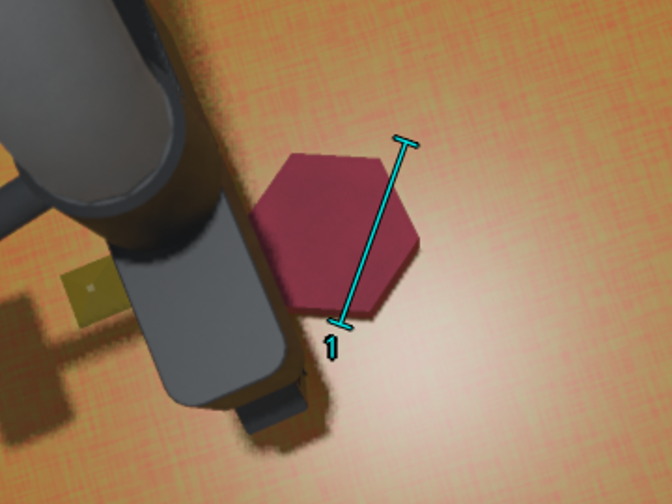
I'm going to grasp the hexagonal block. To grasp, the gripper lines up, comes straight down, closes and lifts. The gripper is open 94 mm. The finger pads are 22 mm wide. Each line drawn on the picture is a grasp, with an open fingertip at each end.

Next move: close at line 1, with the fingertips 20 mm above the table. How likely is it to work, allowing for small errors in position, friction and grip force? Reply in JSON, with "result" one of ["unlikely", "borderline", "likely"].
{"result": "likely"}
